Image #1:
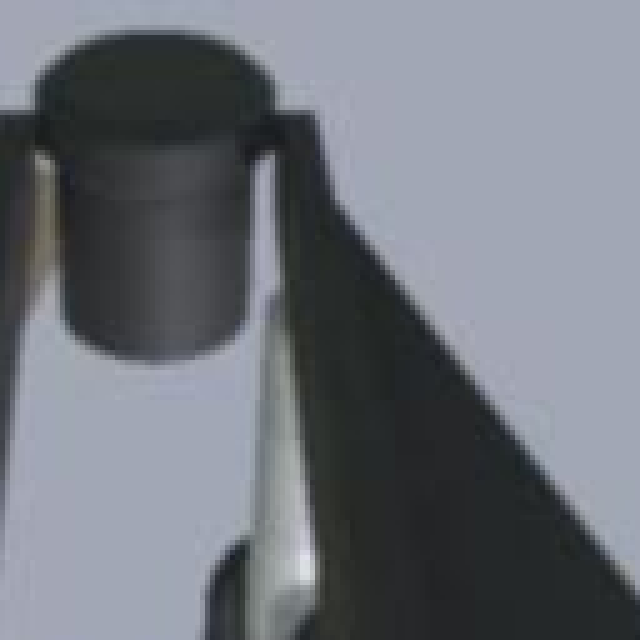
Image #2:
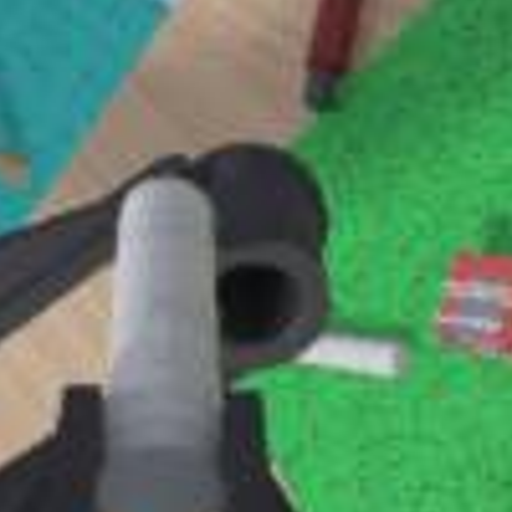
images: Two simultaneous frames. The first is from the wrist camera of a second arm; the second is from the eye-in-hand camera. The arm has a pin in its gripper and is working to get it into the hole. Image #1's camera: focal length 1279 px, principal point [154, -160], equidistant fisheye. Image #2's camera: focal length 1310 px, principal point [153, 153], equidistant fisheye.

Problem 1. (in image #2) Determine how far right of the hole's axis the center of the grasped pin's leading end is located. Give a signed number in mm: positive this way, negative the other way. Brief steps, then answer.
Tip at [167, 218], hole at [254, 307]
Gap along the axis ≈ 0.1 mm
Pushed straight in, it lands at [167, 218]
Its miss has a component of 84.1 px left
Scale that way ≈ 9.16 px/mm
Offset = 84.1 / 9.16 = 9.2 mm
=> -9.2
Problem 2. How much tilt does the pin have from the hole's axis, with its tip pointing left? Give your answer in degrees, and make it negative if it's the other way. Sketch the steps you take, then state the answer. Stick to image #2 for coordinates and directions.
Tip at [167, 218]
30 mm back along its center line: [162, 377]
If it were straight, that would be at [162, 377]
The difference has a component of 0.0 px left
At about 11.48 px/mm, that's 0.0 / 11.48 = 0.0 mm
Its back end leans asin(0.0 / 30) = 0° that way
=> 0
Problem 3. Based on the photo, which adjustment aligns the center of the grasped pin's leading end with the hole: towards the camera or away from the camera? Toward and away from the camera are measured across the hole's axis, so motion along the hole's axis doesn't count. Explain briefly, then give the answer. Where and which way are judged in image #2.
Image #2: tip at [167, 218], hole at [254, 307]
Image #1: tip at [317, 310], hole at [154, 305]
Let g be the gap along the axis, d the offset away from image #2's camera, and s the offset to the right in image #2
s ≈ -9.2 mm
In image #2 it looks -10.2 mm out along the axis: 0.52 g + 0.85 d + 0.05 s = -10.2
In image #1 it looks 0.7 mm out along the axis: 0.8 g + 0.34 d - 0.49 s = 0.7
Solving: g = 0.1 mm, d = -11.5 mm
=> away
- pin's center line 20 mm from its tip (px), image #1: [304, 467]
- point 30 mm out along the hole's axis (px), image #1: [154, 529]
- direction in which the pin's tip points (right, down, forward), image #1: [0.00, -0.96, -0.27]
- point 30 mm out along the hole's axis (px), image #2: [268, 475]
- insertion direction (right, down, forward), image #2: [0.02, -0.42, 0.91]
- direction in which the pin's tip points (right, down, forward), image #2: [0.02, -0.42, 0.91]
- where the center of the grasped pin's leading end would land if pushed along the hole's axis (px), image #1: [317, 309]
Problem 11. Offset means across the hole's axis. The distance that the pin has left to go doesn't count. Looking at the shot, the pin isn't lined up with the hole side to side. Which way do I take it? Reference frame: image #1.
Left
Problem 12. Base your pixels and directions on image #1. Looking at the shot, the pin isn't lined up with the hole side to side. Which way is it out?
Right
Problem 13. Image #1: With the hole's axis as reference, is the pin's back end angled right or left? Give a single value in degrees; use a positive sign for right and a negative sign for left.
0
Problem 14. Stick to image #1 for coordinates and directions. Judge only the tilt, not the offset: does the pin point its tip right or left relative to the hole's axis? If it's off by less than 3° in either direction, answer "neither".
neither
